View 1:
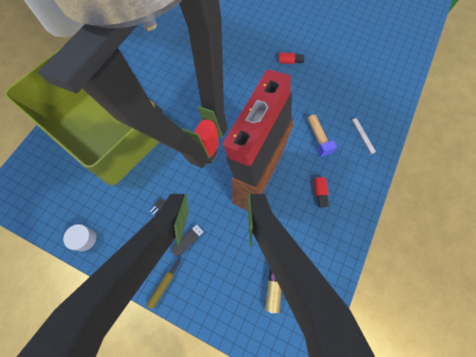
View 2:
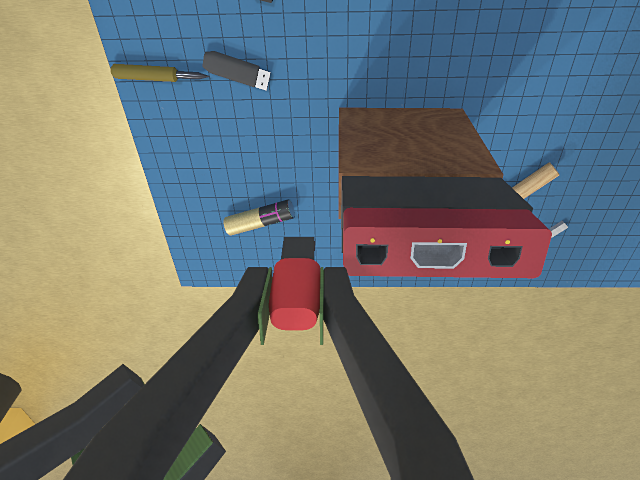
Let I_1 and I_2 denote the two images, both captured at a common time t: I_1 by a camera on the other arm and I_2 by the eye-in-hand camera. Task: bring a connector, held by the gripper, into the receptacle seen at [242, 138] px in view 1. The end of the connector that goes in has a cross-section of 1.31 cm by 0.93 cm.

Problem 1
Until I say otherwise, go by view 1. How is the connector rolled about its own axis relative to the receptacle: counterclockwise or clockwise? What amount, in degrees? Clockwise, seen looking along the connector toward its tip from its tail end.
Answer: 0.0°
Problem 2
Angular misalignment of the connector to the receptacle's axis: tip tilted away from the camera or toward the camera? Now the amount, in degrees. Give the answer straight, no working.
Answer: Away, 6.0°
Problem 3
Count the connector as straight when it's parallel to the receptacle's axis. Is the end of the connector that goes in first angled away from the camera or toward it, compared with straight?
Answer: away
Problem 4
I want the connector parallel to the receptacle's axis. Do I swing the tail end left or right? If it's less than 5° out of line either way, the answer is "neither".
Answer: Left
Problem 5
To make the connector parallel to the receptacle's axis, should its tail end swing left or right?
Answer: Left
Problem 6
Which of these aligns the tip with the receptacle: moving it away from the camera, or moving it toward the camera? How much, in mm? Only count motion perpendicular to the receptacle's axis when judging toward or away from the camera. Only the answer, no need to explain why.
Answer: Away, 14 mm
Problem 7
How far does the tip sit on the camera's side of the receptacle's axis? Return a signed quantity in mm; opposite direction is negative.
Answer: 14
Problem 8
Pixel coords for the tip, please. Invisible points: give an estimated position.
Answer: [210, 156]
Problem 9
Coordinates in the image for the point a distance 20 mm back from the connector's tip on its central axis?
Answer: [207, 145]
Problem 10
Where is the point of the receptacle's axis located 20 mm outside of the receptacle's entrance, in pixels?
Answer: [239, 125]
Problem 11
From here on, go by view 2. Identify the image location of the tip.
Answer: [299, 245]
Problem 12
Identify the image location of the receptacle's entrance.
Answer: [371, 254]
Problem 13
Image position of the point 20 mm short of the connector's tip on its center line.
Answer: [297, 276]
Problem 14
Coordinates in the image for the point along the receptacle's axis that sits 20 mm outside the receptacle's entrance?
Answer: [375, 277]
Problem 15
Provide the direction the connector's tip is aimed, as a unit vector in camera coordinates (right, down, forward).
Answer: [0.00, -0.60, 0.80]
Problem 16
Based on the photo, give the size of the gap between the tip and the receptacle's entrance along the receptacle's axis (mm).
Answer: 13 mm
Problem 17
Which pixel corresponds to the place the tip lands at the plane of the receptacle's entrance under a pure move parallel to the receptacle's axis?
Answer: [301, 231]
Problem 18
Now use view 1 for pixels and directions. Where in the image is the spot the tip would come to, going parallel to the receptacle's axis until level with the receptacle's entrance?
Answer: [213, 164]
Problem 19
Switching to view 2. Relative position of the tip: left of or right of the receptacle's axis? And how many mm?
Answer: Left, 32 mm
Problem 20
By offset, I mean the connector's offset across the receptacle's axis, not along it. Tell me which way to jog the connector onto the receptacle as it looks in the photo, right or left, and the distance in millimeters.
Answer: Right, 32 millimeters
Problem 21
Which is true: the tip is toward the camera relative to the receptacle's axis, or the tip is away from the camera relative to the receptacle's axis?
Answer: Toward
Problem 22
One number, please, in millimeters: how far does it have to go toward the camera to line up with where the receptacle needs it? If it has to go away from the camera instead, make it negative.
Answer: -12 mm
